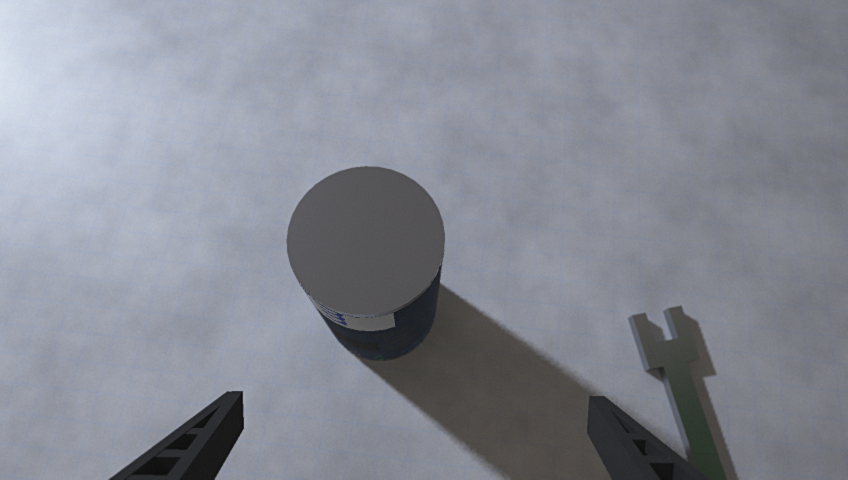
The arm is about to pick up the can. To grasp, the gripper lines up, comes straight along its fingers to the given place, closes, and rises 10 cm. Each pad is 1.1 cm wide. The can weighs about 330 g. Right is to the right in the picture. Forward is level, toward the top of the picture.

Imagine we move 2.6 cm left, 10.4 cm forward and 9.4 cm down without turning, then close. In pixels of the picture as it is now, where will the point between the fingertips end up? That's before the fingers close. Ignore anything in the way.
(361, 198)

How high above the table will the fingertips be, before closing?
9.7 cm

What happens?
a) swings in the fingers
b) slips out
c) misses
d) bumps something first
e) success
e

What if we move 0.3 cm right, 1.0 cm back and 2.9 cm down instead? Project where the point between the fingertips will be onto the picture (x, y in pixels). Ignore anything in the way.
(425, 454)

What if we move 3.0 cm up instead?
(416, 402)

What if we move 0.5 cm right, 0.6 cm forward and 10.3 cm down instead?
(428, 414)
